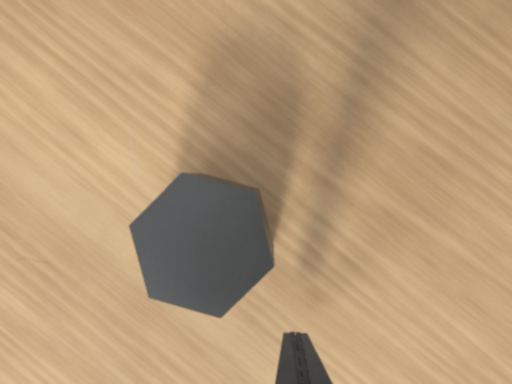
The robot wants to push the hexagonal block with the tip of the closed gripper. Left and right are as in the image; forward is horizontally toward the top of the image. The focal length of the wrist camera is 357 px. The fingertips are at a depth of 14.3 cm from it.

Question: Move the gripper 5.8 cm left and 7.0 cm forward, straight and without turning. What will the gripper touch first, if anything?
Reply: The hexagonal block

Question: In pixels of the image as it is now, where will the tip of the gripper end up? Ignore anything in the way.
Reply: [150, 166]

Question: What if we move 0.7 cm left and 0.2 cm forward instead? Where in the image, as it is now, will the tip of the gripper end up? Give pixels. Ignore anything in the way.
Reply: [277, 336]

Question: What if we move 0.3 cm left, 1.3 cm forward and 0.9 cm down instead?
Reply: [286, 299]

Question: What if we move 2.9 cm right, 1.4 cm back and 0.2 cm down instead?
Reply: [366, 372]
